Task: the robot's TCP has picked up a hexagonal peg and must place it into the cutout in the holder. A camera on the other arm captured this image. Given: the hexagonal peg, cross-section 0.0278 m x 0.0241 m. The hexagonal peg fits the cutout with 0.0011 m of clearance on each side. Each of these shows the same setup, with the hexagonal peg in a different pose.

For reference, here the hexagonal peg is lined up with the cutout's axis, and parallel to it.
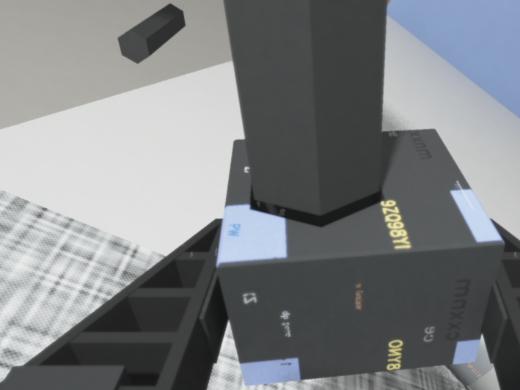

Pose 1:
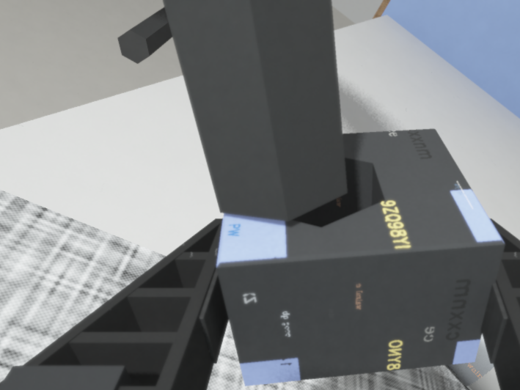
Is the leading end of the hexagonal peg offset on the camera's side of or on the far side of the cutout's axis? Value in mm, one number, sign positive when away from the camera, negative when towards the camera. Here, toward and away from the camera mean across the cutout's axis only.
-1.8
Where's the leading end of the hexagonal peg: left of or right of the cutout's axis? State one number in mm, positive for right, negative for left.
-6.8
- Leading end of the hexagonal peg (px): x=281, y=186
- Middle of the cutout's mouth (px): x=315, y=184
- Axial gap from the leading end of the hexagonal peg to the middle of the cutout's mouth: 1.3 mm

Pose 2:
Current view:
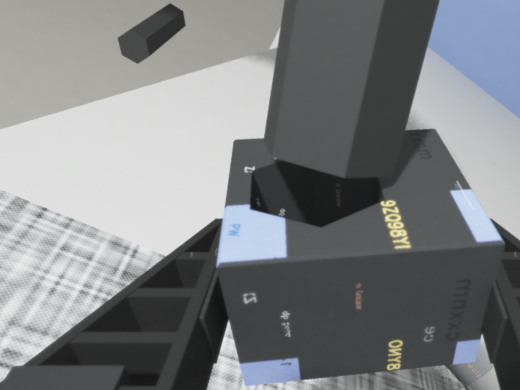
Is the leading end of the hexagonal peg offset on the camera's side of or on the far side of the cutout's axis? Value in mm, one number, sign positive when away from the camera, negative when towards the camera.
1.6
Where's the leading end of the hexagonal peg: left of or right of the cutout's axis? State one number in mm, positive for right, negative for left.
2.6
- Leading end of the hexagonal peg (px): x=326, y=158
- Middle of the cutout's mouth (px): x=315, y=184
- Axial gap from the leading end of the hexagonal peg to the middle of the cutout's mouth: 5.1 mm

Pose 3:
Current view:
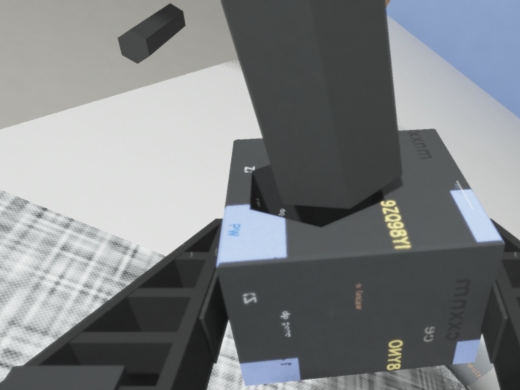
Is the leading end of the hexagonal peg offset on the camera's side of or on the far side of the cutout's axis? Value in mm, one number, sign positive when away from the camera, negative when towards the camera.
1.4
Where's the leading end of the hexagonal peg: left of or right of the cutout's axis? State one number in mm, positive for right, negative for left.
4.5
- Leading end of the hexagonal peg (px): x=336, y=171
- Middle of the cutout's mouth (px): x=315, y=184
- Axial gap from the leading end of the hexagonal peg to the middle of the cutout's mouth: 2.0 mm

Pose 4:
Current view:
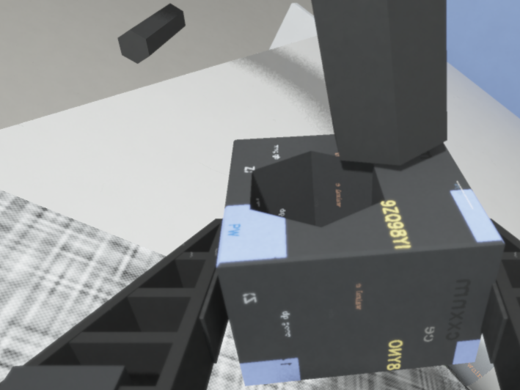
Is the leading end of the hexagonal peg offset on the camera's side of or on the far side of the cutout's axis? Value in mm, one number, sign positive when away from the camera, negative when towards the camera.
18.1
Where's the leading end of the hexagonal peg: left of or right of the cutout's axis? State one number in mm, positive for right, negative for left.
15.8
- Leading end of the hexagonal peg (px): x=388, y=136
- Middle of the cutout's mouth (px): x=315, y=184
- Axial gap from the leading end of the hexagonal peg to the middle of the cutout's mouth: 2.1 mm

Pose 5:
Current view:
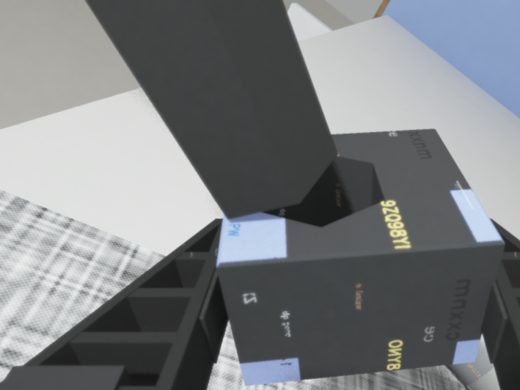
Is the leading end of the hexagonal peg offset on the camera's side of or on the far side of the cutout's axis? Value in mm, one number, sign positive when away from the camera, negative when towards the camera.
-1.4
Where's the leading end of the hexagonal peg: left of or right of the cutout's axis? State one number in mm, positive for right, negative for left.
-8.8
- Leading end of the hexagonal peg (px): x=269, y=170
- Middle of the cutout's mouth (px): x=315, y=184
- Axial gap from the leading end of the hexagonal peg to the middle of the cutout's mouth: 4.8 mm

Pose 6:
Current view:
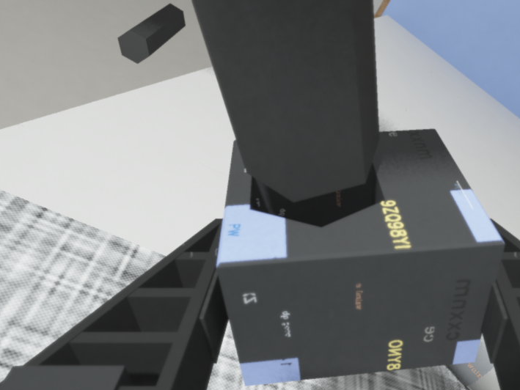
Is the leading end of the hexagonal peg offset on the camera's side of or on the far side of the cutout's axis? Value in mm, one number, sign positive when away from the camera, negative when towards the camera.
2.0
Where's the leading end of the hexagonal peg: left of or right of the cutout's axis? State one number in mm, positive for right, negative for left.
0.1
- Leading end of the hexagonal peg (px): x=314, y=155
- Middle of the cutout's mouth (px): x=315, y=184
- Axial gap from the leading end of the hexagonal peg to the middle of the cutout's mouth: 5.6 mm

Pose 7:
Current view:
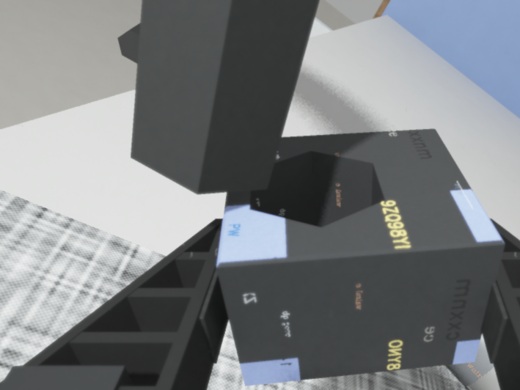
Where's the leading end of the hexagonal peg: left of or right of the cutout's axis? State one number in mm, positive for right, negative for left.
-20.6
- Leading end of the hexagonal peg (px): x=205, y=155
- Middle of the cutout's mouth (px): x=315, y=184
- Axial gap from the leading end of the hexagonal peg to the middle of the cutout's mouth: 7.4 mm
